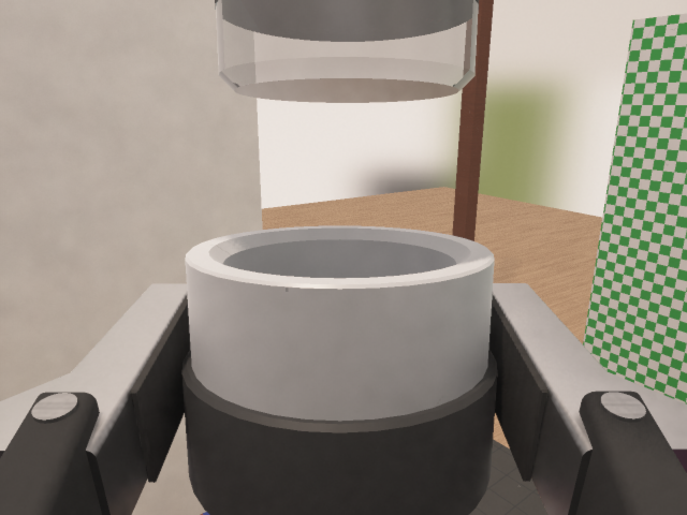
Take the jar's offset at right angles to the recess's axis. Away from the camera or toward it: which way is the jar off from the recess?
toward
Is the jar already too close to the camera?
Yes
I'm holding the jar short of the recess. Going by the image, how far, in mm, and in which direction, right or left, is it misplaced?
1 mm, right
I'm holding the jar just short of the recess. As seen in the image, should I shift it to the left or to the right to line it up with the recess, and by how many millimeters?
To the left, 1 mm
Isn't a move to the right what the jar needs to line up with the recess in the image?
No
